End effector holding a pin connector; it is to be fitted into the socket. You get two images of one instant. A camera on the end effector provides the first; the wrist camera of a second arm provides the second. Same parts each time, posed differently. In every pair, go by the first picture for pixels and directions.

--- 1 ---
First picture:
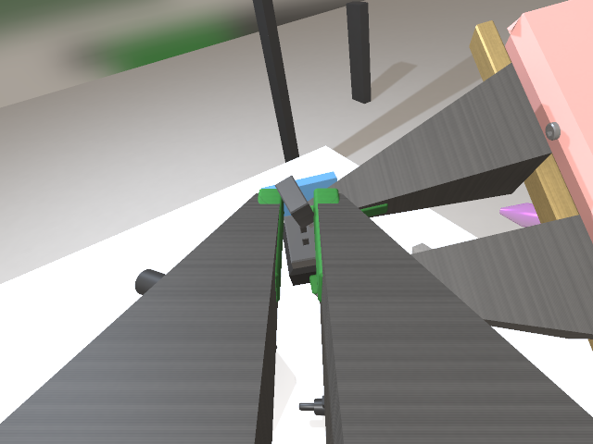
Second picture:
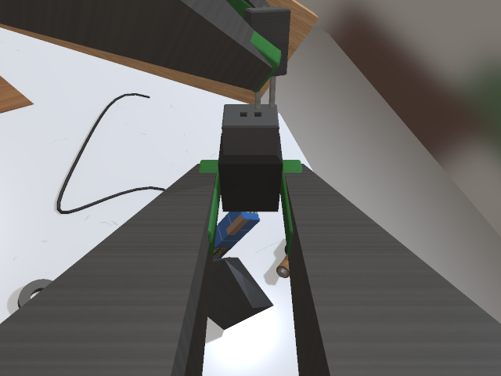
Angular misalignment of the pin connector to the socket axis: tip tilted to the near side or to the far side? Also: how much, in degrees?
1° to the far side
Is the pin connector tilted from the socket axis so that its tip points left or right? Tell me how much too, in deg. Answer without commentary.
10° right
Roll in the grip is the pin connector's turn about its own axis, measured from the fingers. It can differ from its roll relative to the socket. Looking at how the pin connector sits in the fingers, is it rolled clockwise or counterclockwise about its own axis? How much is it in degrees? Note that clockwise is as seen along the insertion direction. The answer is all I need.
28° counterclockwise
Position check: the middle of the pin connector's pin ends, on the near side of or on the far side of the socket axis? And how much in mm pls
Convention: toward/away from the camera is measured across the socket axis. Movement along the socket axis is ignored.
3.4 mm to the far side
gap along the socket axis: 2.7 mm

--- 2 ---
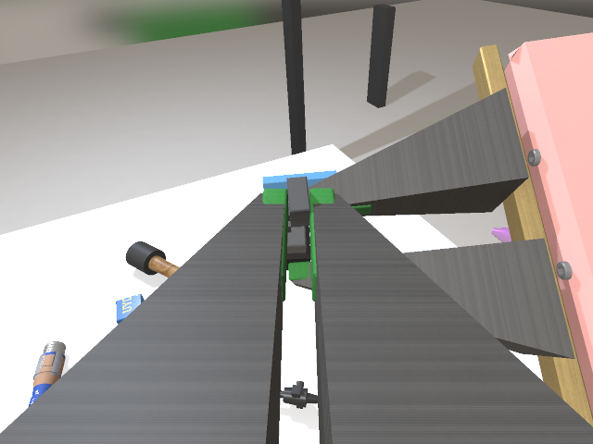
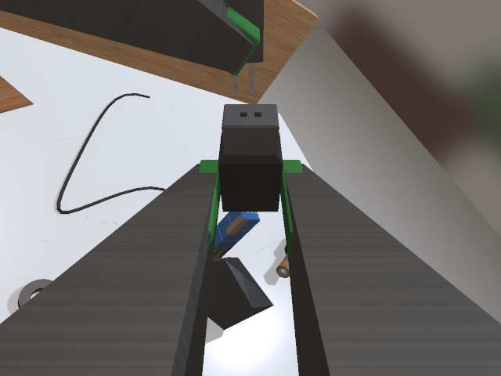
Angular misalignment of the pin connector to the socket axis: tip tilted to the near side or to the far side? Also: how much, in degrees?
1° to the far side
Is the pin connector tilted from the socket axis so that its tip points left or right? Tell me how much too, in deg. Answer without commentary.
0°
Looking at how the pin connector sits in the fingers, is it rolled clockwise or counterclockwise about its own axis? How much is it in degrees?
6° counterclockwise
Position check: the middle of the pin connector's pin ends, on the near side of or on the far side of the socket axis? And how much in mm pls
1.4 mm to the near side
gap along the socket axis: 7.1 mm

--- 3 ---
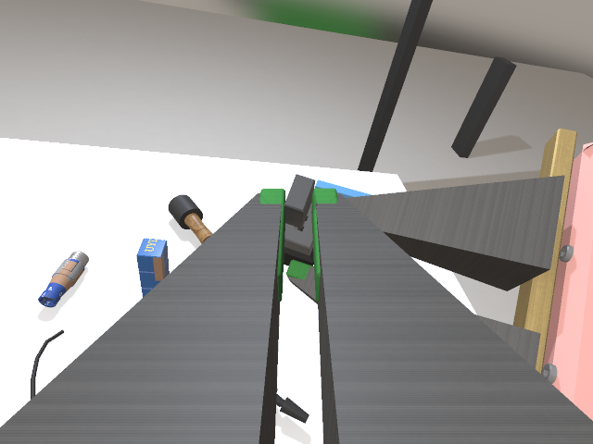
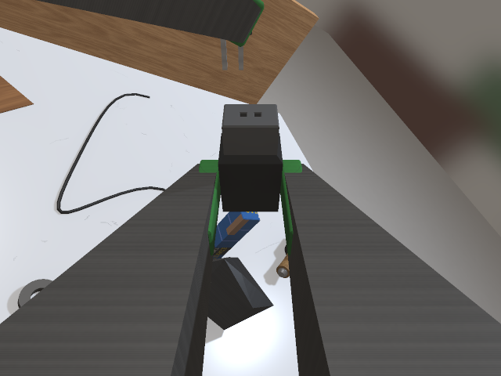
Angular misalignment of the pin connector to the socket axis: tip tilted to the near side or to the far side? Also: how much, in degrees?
0°
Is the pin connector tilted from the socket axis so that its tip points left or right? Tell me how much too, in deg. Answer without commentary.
1° left
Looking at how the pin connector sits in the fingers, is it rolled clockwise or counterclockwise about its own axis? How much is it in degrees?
19° clockwise
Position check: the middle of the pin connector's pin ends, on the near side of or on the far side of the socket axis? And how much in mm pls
3.5 mm to the near side
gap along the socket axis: 11.3 mm
